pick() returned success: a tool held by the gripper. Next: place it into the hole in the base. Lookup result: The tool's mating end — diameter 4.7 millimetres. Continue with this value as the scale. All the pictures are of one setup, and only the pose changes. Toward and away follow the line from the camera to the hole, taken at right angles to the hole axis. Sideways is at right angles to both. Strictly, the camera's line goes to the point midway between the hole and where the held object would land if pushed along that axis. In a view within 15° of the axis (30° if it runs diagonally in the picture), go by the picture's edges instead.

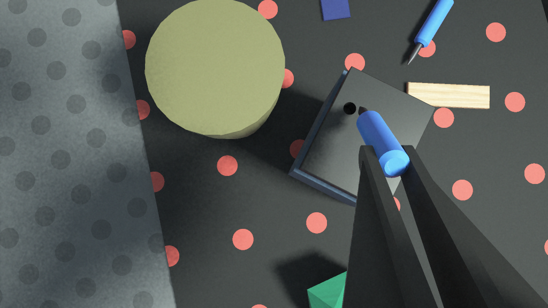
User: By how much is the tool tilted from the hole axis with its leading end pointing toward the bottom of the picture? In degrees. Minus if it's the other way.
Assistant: -31.4
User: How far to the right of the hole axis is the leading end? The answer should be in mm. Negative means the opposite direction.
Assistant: 4.4
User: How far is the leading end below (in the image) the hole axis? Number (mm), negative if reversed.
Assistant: 0.0
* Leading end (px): (360, 106)
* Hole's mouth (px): (349, 108)

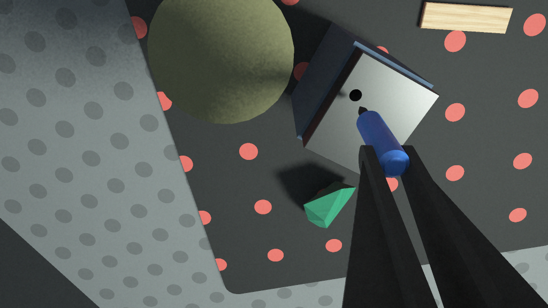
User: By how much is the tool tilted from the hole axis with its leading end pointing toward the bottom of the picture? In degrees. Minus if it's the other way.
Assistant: -1.3
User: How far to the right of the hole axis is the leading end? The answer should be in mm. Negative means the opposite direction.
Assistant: 0.6
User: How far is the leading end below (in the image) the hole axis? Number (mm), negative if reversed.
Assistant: 3.1
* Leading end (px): (360, 106)
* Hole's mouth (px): (355, 95)

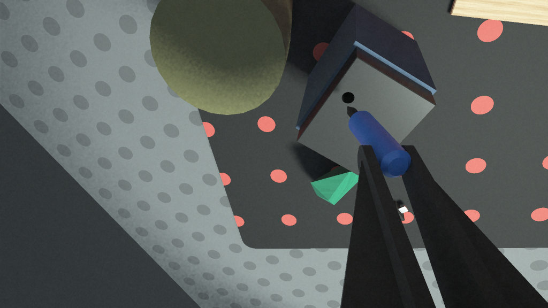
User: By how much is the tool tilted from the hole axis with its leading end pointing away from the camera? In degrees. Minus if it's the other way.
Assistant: 6.3
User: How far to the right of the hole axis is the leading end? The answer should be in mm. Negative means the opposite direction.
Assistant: 0.0
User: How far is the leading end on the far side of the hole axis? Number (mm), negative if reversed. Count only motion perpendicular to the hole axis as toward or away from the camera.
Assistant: 0.0
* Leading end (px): (347, 106)
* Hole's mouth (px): (348, 97)

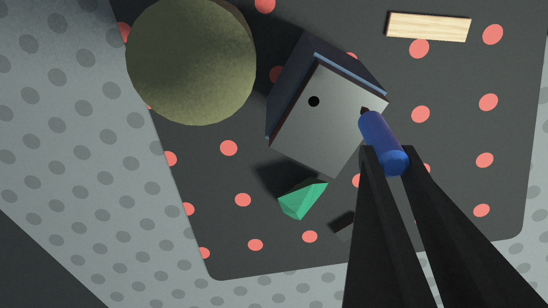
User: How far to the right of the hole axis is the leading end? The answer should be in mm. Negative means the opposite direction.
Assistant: 22.2
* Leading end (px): (362, 107)
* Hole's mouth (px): (313, 101)
